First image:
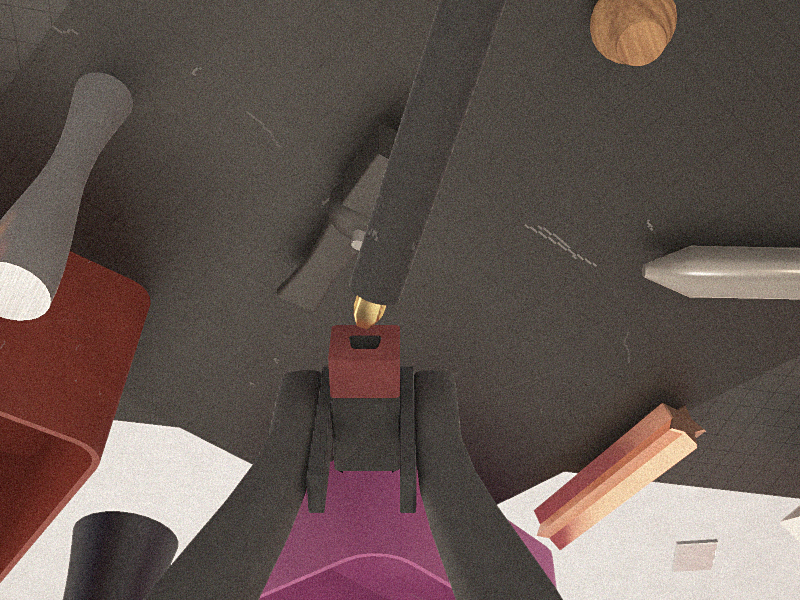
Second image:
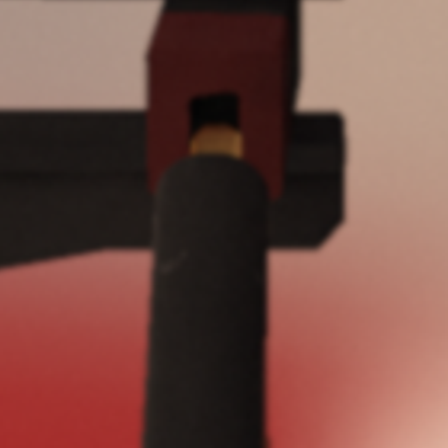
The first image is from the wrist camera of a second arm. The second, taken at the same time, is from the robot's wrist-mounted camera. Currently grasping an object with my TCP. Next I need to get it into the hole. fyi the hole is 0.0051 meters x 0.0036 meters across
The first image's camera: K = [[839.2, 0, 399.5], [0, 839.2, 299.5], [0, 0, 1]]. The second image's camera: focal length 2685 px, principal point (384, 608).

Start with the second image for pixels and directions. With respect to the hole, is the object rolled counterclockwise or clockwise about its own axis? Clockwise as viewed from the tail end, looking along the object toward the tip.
clockwise
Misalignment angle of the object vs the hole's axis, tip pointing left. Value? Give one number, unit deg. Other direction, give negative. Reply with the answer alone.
7
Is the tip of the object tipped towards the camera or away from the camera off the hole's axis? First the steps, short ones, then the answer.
Tip at (215, 137)
20 mm back along its center line: (207, 340)
If it were straight, that would be at (185, 259)
The difference has a component of 79.3 px away from the camera
At about 14.43 px/mm, that's 79.3 / 14.43 = 5.5 mm
Its tail end leans asin(5.5 / 20) = 16° that way, so its tip points towards the camera
=> towards
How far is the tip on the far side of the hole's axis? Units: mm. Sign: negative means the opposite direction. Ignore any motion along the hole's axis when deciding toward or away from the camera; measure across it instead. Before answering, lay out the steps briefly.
The second image: tip at (215, 137), hole at (214, 125)
The first image: tip at (363, 325), hole at (365, 342)
Let g be the gap along the axis, d the offset away from the second image's camera, and s the offset to the right in the second image
s ≈ 0.3 mm
In the second image it looks 0.8 mm out along the axis: 0.38 g + 0.93 d = 0.8
In the first image it looks 2.6 mm out along the axis: 0.81 g - 0.17 d + 0.56 s = 2.6
Solving: g = 2.9 mm, d = -0.3 mm
=> -0.3
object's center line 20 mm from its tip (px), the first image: (402, 210)
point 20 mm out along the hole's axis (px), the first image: (361, 227)
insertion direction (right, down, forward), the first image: [0.00, 0.84, 0.54]
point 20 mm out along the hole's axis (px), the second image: (184, 243)
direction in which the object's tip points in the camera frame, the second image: [-0.02, -0.76, 0.65]
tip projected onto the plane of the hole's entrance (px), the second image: (219, 121)
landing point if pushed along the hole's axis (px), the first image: (363, 340)
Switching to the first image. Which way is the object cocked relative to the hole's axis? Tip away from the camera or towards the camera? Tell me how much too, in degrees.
3° towards
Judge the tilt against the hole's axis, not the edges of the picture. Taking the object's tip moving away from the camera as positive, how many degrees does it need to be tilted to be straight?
3°
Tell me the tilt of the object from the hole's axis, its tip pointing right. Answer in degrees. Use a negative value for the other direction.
-17
